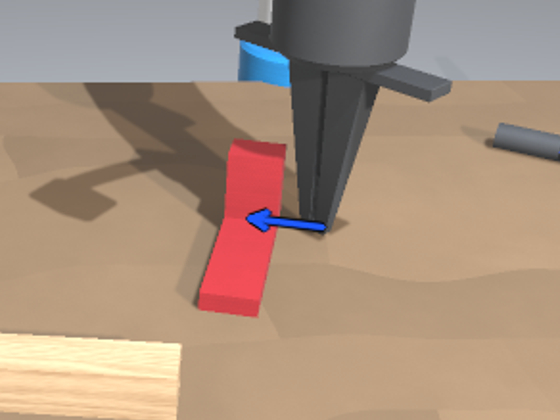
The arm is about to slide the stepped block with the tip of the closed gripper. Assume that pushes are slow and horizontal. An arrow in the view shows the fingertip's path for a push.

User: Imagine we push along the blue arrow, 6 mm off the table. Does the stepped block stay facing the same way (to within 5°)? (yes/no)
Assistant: no
